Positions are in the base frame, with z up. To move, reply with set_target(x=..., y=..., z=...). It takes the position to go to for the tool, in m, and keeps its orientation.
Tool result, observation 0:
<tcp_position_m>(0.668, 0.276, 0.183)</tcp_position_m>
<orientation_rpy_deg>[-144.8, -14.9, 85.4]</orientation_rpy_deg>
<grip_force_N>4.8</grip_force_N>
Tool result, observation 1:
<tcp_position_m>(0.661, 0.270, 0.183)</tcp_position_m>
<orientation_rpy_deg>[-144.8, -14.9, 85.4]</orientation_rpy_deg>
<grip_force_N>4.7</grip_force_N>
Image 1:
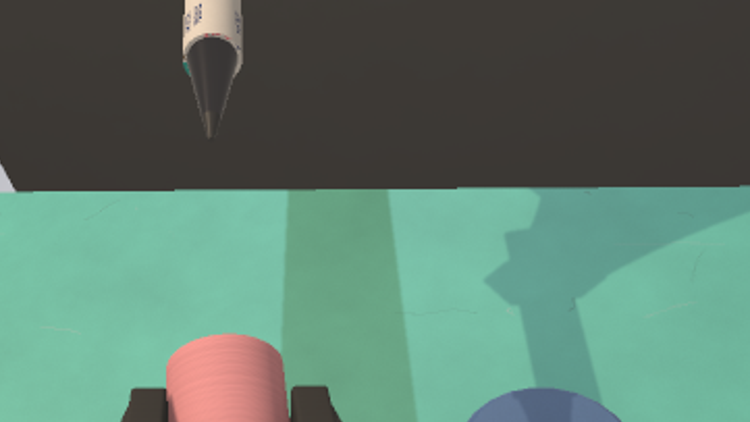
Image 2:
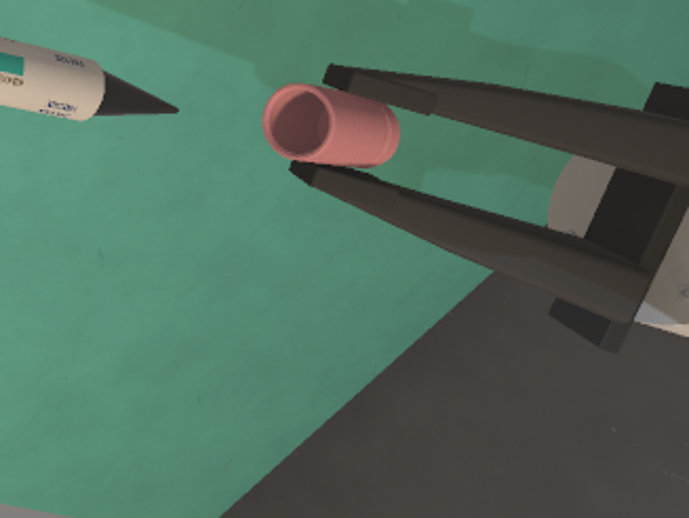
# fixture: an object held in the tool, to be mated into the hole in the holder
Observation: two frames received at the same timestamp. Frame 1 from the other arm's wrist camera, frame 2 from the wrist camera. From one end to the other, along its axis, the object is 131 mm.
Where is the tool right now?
(0.661, 0.270, 0.183)
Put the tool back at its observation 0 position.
set_target(x=0.668, y=0.276, z=0.183)
